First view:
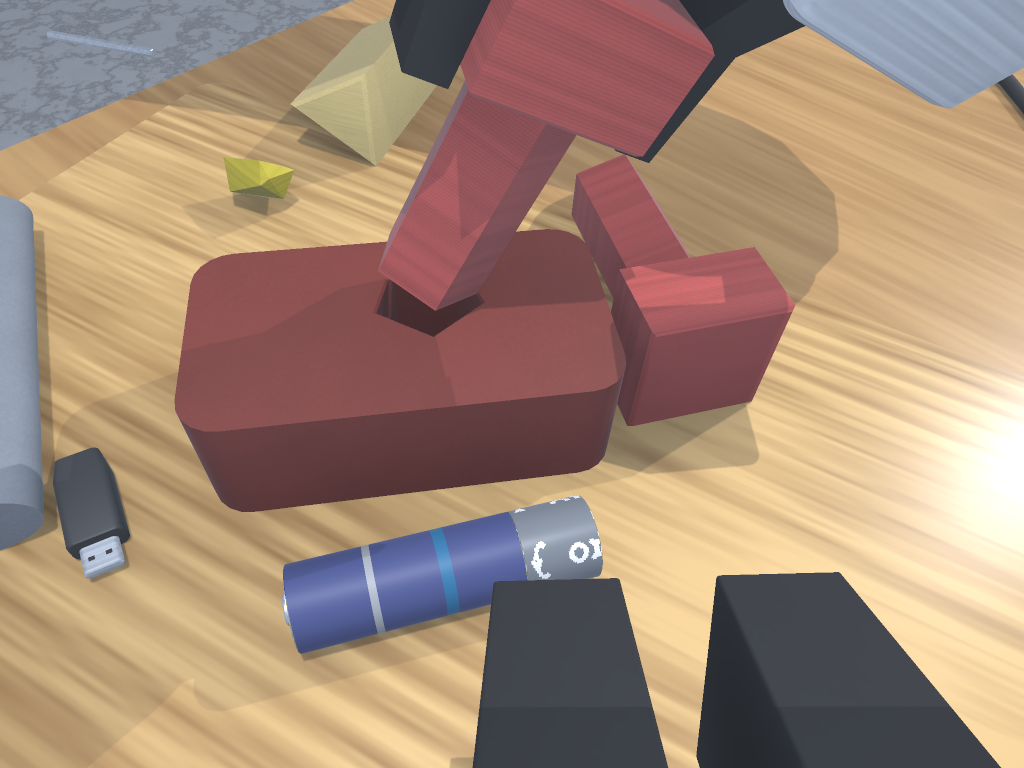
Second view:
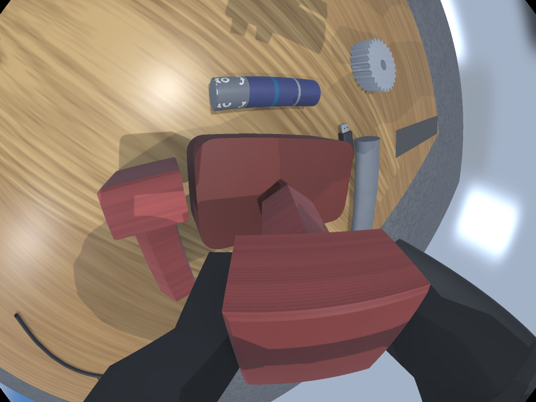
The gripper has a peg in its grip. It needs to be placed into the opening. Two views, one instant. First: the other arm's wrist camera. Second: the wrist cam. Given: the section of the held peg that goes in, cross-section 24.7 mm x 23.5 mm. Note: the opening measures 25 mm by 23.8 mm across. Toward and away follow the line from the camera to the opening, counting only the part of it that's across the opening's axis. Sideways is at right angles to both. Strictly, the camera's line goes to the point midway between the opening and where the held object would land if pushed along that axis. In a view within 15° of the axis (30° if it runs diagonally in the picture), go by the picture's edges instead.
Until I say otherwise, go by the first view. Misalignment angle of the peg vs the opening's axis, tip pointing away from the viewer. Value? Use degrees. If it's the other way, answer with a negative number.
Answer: -2
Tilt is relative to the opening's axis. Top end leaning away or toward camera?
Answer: away
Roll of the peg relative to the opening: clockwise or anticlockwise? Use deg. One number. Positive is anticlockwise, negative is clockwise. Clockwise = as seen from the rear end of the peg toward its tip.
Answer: 3
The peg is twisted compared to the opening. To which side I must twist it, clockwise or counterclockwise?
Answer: Clockwise
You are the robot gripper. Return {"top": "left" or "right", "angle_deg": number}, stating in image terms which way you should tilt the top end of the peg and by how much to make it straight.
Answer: {"top": "left", "angle_deg": 26}
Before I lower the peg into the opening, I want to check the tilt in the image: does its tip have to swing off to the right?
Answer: Yes
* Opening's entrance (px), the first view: [427, 294]
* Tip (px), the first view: [426, 270]
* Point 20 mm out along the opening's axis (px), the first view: [423, 228]
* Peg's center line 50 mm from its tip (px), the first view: [530, 83]
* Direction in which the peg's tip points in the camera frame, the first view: [-0.47, 0.62, 0.63]
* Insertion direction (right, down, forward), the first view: [-0.04, 0.63, 0.78]
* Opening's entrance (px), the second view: [278, 203]
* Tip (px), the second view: [286, 208]
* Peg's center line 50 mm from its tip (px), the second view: [305, 281]
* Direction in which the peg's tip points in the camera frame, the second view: [-0.03, -0.38, 0.92]
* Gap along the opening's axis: 7.7 mm
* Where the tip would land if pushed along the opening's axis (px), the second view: [278, 203]
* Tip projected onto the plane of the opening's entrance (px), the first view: [428, 294]
